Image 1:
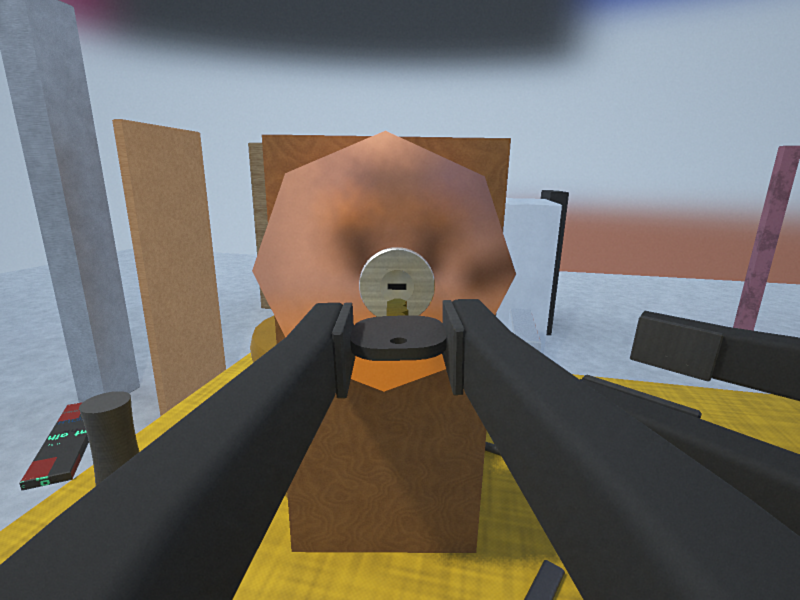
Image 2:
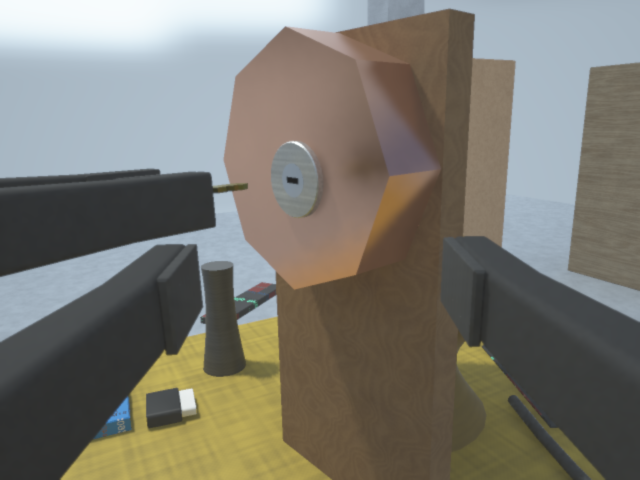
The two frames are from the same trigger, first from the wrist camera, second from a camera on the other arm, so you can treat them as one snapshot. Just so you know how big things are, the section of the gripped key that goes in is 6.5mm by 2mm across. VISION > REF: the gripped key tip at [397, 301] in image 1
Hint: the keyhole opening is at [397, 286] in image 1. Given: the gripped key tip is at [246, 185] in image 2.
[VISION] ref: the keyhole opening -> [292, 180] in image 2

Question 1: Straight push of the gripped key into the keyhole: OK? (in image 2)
Not yet. Twist the gripped key 2° clockwise, as seen from its tail end. Then guide it straight in.
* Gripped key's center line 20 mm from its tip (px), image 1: [398, 322]
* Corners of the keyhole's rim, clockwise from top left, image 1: [387, 283], [406, 283], [406, 289], [387, 289]
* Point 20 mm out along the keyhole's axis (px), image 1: [397, 302]
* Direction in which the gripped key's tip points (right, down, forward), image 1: [-0.01, -0.28, 0.96]
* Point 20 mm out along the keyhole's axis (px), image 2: [246, 186]
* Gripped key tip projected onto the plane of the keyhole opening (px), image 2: [292, 180]
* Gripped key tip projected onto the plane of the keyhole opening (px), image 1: [397, 286]
